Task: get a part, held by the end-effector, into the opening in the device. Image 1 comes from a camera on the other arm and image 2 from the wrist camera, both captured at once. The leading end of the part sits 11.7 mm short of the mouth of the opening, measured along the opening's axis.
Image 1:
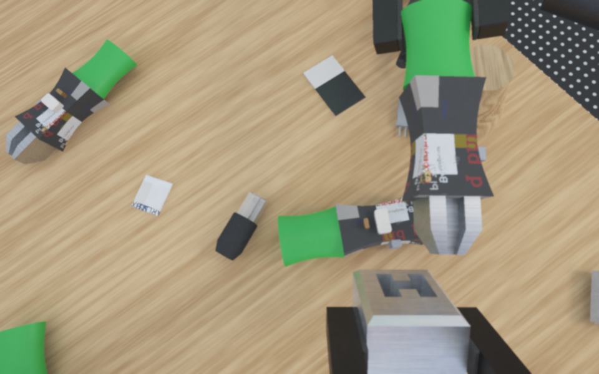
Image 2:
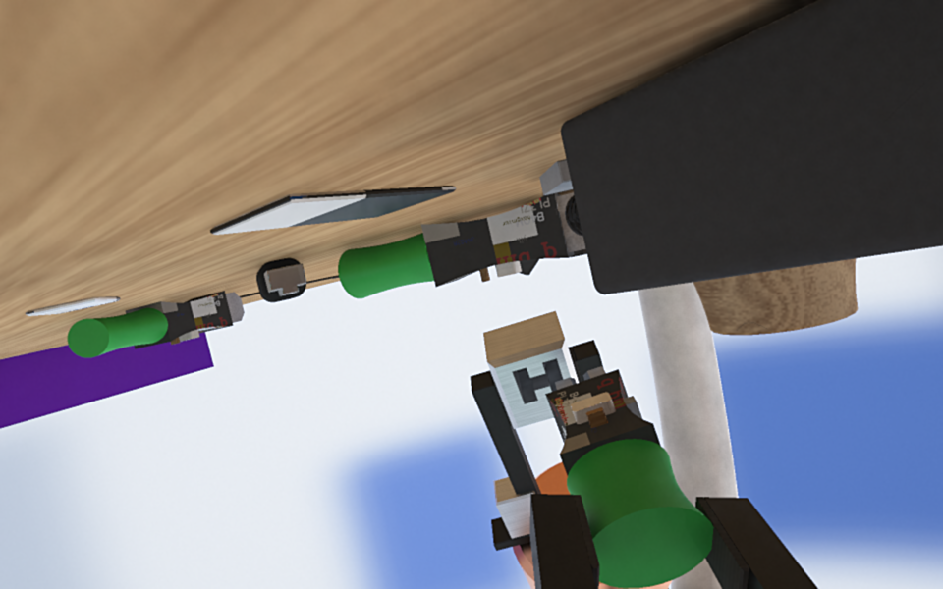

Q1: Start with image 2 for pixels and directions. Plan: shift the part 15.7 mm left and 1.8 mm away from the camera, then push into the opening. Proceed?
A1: Not yet. Tilt the part's tail end 20 degrees away from the camera, pivoting on its tip. Turn it 2 degrees clockwise, as seen from its tail end. Then make that move, and push it straight in.
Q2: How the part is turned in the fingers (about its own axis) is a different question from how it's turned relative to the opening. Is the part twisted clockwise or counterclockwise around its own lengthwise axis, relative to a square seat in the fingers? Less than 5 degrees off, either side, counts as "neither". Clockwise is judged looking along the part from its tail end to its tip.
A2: Counterclockwise
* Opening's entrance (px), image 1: (404, 284)
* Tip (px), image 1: (447, 254)
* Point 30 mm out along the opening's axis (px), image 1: (408, 209)
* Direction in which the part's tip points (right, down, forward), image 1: [-0.01, 0.99, -0.15]
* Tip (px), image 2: (582, 387)
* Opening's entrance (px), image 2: (540, 382)
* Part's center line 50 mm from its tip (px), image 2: (606, 445)
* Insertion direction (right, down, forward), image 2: [-0.06, -0.51, 0.86]
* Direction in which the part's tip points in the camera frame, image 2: [0.04, -0.19, 0.98]
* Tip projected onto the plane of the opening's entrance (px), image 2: (576, 368)
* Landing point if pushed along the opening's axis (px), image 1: (444, 282)
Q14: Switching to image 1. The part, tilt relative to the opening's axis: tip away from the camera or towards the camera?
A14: Towards
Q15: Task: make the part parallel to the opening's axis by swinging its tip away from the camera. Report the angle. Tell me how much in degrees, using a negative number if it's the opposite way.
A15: 20
